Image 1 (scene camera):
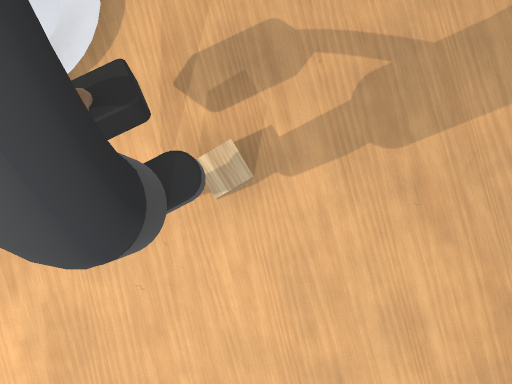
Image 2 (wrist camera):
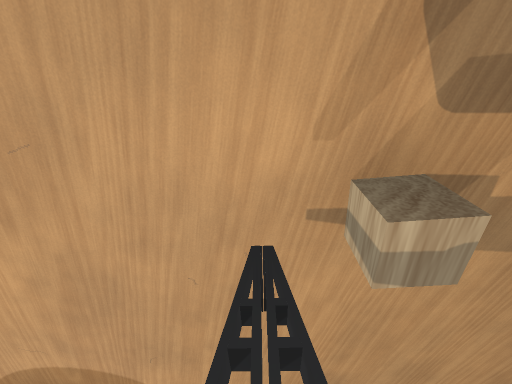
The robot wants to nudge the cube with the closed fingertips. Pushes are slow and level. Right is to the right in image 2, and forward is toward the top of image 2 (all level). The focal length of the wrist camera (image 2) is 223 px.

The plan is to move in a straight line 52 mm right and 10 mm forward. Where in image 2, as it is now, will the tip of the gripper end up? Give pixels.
[411, 231]

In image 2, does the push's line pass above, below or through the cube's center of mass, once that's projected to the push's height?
Above it

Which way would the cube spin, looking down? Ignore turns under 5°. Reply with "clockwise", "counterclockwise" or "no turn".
clockwise
